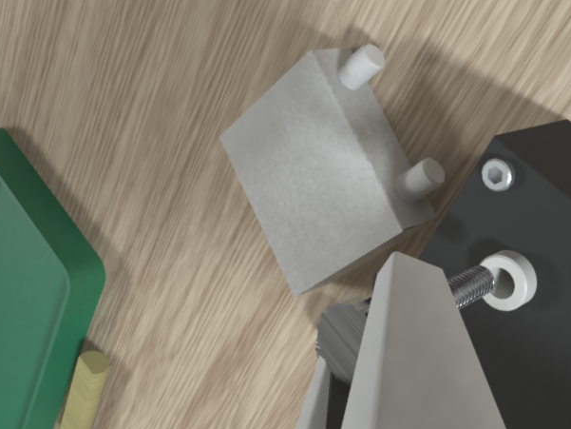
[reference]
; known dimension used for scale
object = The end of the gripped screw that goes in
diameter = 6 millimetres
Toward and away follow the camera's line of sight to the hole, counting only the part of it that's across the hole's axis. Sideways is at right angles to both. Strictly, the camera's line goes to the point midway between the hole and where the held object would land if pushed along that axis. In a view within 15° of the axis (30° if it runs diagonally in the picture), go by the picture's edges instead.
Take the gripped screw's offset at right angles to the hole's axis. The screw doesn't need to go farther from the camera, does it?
Yes, it does.
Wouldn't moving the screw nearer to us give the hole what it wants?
No
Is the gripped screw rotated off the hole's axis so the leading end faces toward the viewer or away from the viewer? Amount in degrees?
toward, 1°
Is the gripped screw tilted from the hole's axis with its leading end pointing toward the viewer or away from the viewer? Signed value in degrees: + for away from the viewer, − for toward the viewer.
-1
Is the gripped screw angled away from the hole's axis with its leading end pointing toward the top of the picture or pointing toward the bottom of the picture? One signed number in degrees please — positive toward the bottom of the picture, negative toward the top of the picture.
-1
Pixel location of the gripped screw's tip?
(481,279)
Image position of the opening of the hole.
(500,283)
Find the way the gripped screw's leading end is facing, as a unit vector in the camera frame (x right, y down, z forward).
[0.67, -0.20, 0.72]
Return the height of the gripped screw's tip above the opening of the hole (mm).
7.0 mm
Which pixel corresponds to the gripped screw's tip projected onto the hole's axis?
(481,292)
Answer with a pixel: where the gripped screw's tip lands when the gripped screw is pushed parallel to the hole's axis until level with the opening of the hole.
(500,270)
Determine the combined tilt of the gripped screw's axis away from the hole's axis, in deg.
2°
